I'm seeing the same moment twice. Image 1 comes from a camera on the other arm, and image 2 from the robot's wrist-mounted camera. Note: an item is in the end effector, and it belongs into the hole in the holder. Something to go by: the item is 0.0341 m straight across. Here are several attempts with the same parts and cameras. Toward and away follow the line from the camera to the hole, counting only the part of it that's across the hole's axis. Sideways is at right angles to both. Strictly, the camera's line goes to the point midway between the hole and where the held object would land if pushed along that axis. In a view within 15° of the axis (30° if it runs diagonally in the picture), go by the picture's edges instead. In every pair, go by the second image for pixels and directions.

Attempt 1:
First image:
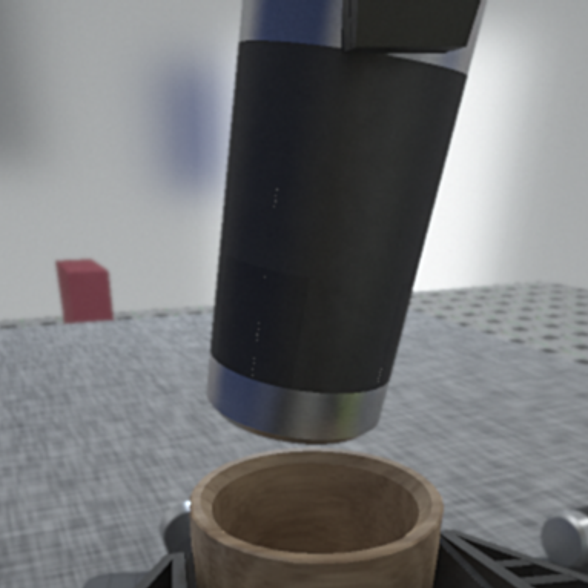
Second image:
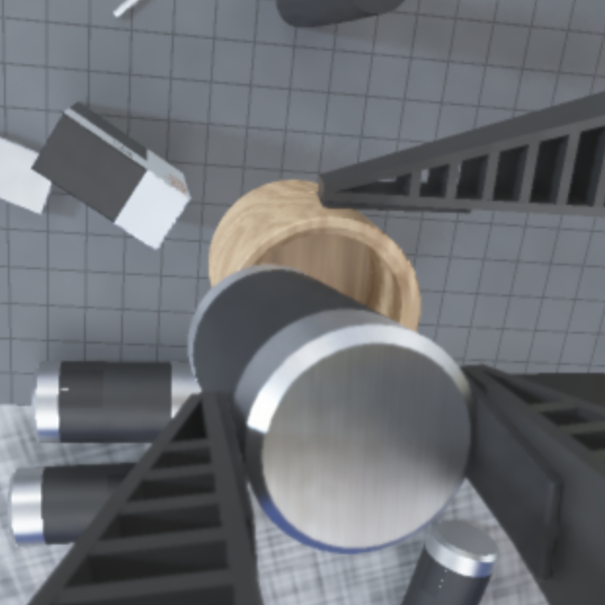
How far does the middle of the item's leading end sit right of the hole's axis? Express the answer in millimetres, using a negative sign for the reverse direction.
-14.2
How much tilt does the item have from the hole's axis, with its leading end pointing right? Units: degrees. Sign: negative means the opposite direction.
-7
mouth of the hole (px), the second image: (323, 317)

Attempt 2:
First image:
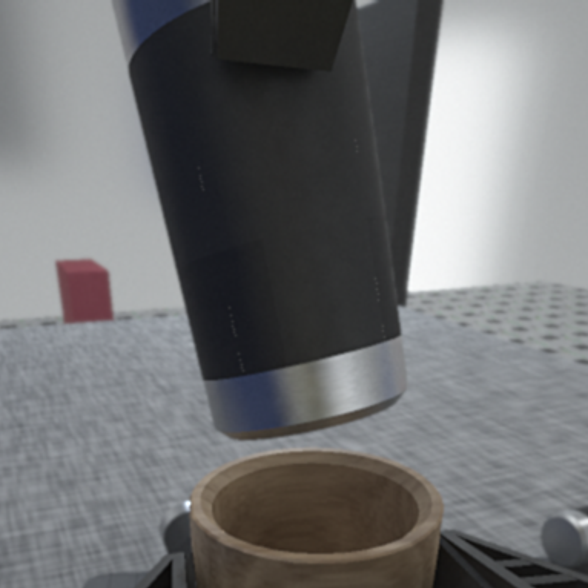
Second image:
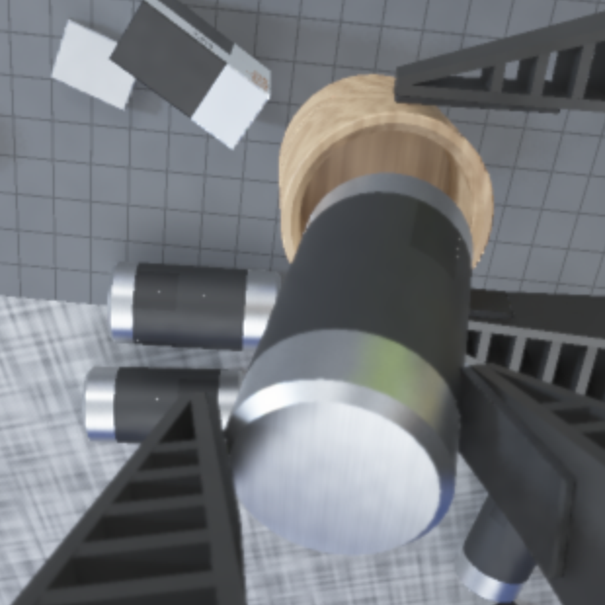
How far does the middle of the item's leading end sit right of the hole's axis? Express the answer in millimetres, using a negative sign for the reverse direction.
-1.7
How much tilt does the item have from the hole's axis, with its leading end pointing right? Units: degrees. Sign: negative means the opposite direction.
+16
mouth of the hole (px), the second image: (386, 222)
